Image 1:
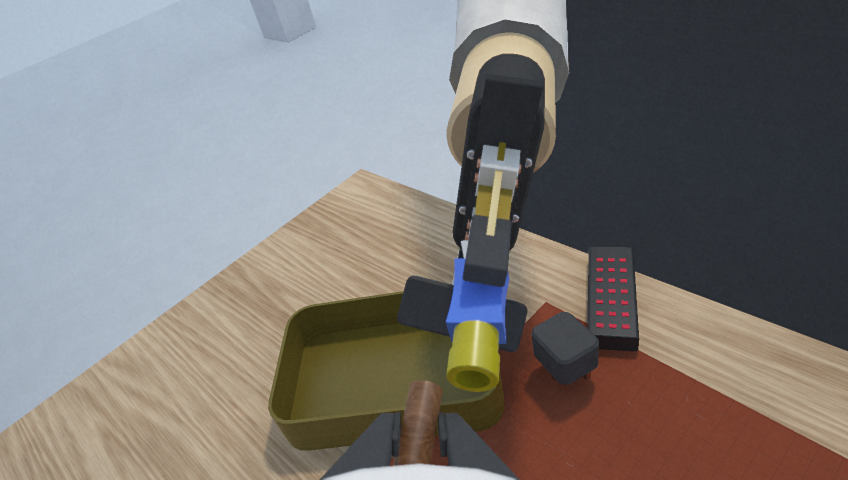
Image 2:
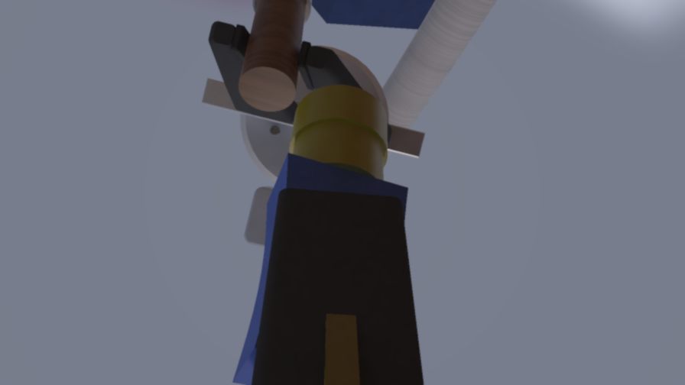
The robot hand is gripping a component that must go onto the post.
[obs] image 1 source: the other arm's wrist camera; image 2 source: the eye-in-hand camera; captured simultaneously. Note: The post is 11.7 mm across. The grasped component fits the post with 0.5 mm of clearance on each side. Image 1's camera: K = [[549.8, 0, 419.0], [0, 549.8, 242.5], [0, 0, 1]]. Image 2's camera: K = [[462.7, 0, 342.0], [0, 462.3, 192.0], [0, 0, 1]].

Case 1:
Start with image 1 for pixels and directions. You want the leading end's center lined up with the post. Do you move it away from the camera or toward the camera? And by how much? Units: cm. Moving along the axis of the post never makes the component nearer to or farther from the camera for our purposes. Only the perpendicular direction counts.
0.08 cm away

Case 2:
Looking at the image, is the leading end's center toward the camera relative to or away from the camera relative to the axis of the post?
toward

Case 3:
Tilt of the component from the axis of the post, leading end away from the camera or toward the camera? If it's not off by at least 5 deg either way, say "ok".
ok

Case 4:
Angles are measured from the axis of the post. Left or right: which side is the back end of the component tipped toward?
Left
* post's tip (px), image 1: (426, 388)
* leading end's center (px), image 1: (472, 379)
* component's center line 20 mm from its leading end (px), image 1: (476, 331)
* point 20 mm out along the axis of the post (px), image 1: (435, 338)
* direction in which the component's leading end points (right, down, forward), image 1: [-0.14, 0.74, -0.66]
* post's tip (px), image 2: (267, 90)
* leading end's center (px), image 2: (340, 121)
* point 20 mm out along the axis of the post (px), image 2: (254, 164)
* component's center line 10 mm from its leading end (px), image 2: (338, 157)
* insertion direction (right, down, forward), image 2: [0.02, -0.79, 0.61]
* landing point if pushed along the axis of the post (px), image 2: (341, 100)
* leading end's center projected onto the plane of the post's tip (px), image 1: (470, 395)
